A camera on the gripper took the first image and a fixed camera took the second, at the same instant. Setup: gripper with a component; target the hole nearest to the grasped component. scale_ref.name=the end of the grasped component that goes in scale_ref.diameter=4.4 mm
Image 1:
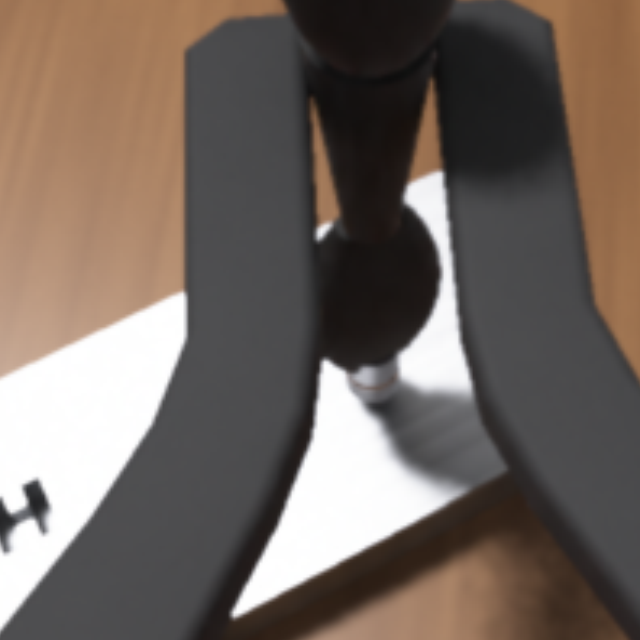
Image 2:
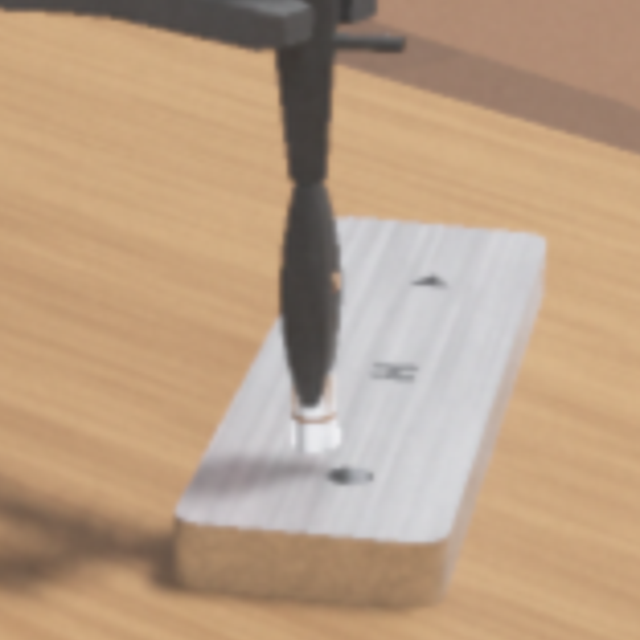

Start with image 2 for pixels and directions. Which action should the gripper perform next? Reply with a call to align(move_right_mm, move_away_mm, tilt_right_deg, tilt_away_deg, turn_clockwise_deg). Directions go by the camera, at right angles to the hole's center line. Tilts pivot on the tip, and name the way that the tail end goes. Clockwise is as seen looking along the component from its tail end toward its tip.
align(3.4, -2.1, 4, 0, 0)
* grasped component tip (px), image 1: (372, 377)
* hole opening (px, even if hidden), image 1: (369, 341)
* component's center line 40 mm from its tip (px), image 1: (370, 113)
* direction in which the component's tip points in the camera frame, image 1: [0.00, 0.47, 0.88]
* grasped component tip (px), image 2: (315, 445)
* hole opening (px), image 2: (349, 476)
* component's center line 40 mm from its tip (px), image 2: (304, 49)
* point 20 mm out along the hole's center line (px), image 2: (358, 283)
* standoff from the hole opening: 2.3 mm
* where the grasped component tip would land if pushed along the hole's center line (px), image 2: (314, 467)
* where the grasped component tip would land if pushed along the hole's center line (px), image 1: (373, 388)
